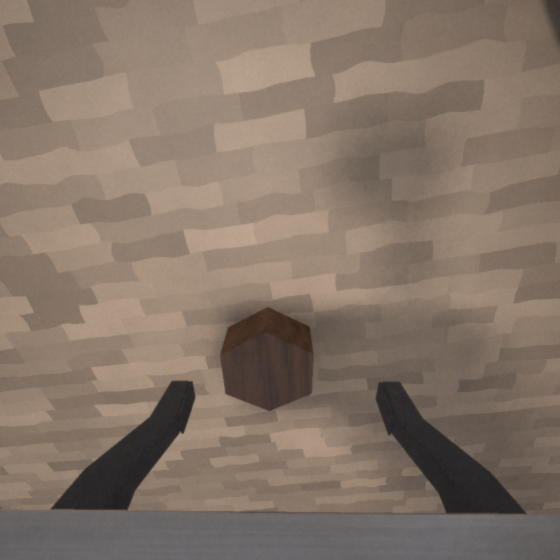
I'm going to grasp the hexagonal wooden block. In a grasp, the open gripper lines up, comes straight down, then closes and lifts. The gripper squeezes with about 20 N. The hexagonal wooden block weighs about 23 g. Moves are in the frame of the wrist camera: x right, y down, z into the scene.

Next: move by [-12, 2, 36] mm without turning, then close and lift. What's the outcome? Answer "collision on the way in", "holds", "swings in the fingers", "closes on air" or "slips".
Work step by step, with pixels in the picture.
Open fingertips: [192, 366] and [330, 367]
Their height above the table: 14 mm
Way in: clear.
The fingers overlap it by 8 mm from their tips.
Width at the pads: 44 mm
Once gripped, the pads press on it head-on.
Weight: about 23 g
Center of mass: [268, 359], 2 mm horizontally from the middle of where it's gripped
The pads can hold that.
Answer: holds

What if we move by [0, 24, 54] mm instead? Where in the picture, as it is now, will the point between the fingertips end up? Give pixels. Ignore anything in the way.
[283, 395]

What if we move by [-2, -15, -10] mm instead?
[281, 357]

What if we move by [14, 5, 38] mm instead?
[310, 372]

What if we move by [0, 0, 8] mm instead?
[285, 382]
